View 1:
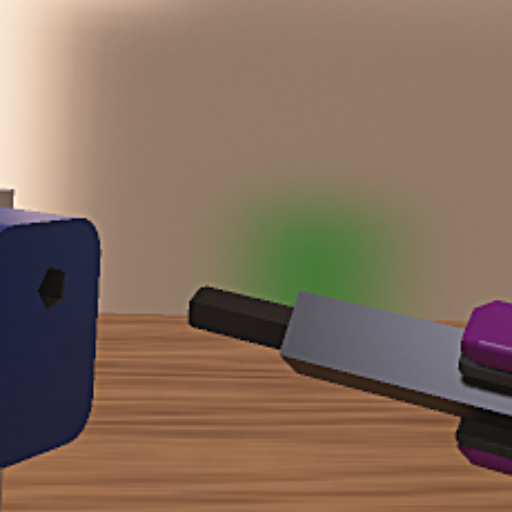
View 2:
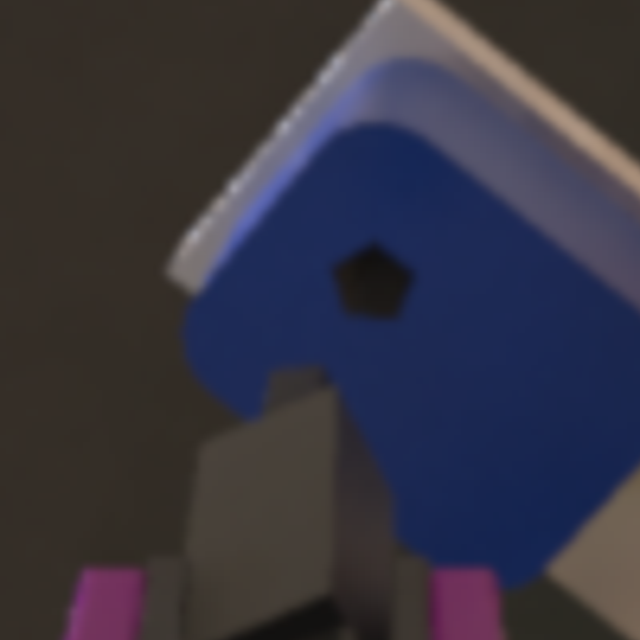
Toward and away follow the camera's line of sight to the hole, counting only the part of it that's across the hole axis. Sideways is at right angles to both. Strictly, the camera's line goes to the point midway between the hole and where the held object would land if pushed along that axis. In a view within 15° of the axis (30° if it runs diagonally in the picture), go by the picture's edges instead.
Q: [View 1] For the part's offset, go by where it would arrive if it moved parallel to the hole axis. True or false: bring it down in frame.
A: True
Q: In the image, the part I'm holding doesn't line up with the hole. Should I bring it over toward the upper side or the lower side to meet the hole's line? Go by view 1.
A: lower
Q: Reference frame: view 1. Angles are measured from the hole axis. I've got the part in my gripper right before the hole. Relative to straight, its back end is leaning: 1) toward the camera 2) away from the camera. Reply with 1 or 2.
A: 2
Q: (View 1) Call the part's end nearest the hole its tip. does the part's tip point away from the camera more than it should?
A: no
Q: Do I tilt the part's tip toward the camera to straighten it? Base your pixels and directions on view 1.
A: No.
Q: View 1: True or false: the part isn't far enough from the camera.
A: True
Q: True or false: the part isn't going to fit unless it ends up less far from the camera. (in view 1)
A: False
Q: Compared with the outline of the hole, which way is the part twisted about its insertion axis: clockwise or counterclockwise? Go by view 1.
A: It's twisted clockwise.
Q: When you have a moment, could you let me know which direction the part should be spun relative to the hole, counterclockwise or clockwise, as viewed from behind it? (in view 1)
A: Counterclockwise
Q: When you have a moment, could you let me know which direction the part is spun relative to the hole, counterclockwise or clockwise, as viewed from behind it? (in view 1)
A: Clockwise
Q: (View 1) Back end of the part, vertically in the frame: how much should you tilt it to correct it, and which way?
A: 4°, up
